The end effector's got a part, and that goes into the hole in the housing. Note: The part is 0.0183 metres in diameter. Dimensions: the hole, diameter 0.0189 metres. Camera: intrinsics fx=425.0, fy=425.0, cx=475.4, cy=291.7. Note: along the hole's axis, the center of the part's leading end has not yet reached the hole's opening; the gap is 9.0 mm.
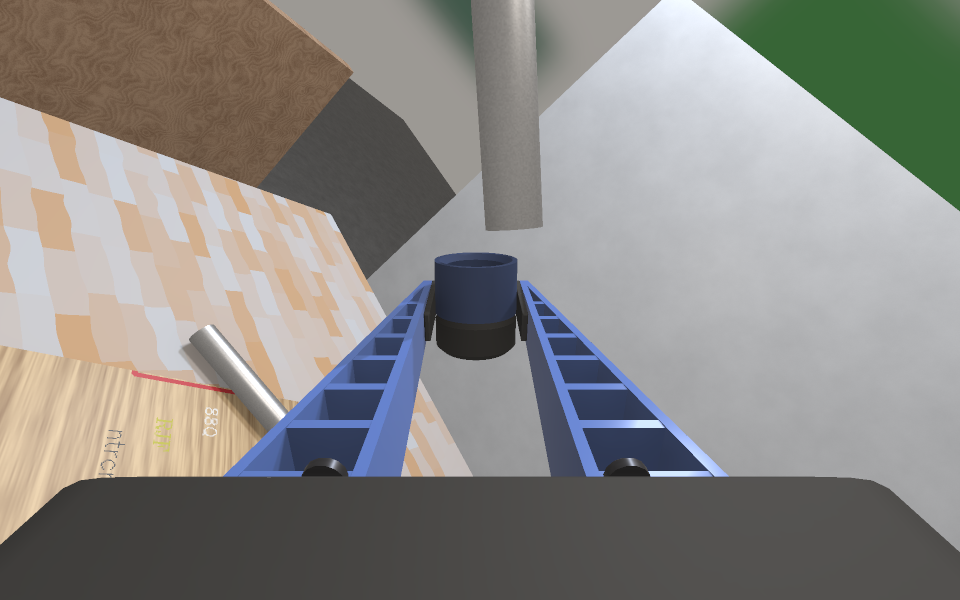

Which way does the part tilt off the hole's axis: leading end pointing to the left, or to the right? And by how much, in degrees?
right, 4°

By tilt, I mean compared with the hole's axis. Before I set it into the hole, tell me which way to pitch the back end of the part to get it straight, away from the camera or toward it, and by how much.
Toward the camera by 4°

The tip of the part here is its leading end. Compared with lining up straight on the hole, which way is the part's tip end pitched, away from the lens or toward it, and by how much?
Toward the lens, 4°

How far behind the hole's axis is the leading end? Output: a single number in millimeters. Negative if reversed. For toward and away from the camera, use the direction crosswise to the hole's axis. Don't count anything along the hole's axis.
6.6
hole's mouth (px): (475, 259)
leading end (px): (514, 228)
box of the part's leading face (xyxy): [485, 226, 542, 230]
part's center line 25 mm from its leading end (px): (509, 146)
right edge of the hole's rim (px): (506, 259)
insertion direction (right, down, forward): [0.00, 0.97, 0.26]
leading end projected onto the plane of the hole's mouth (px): (513, 256)
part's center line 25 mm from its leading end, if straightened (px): (516, 145)
